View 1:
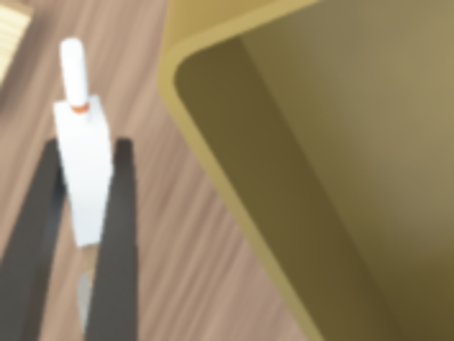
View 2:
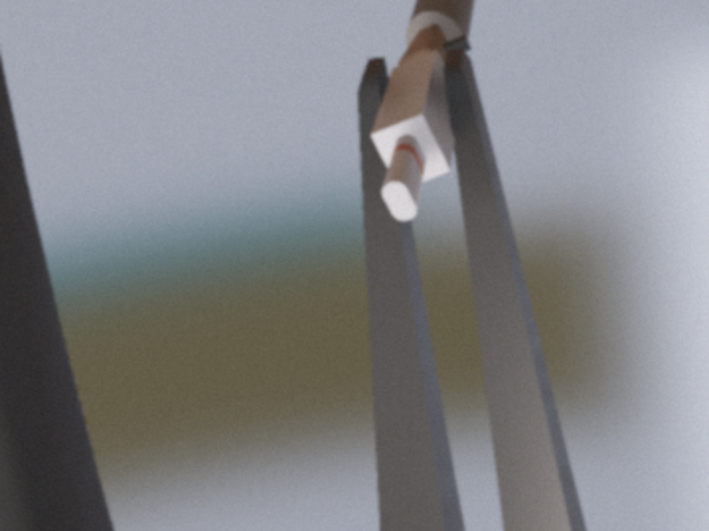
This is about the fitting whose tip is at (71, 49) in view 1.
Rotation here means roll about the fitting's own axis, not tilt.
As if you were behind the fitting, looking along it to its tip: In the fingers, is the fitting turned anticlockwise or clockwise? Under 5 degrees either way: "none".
Clockwise
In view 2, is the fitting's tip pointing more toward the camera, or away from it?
Toward
